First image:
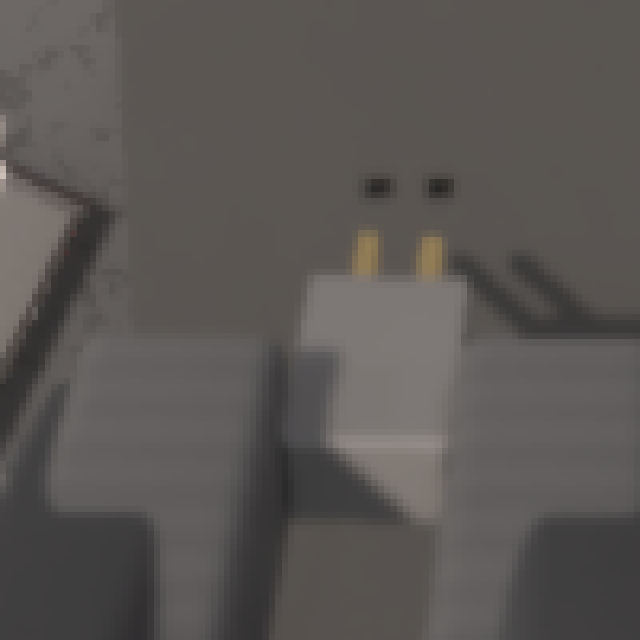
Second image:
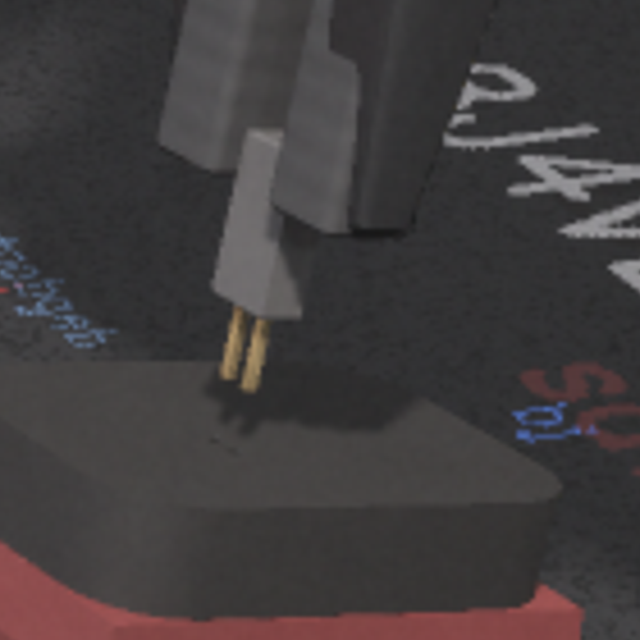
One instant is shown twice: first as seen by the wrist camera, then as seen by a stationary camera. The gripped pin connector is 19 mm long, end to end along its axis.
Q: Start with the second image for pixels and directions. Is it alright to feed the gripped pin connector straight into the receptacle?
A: Yes. It's lined up and straight, so guide it straight in.
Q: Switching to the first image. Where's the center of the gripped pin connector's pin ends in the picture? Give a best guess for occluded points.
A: [401, 243]
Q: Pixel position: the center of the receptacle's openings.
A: [409, 191]
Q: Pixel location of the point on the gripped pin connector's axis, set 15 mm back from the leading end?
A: [374, 430]
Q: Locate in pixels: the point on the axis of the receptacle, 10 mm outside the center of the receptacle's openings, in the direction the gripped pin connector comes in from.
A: [393, 305]
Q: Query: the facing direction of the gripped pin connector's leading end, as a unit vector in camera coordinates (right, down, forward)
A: [0.01, -0.40, 0.92]
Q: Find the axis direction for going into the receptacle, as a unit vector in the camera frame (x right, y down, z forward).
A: [0.01, -0.40, 0.92]
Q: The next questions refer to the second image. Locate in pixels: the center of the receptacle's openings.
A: [224, 445]
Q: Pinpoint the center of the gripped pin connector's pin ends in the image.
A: [237, 383]
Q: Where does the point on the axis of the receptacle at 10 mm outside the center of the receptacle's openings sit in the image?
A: [253, 318]
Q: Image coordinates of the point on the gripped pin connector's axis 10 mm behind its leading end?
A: [266, 256]
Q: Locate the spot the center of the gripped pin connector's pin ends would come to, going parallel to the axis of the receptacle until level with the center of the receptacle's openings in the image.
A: [223, 445]
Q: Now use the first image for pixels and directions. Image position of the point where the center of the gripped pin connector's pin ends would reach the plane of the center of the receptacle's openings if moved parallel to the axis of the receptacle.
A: [409, 189]
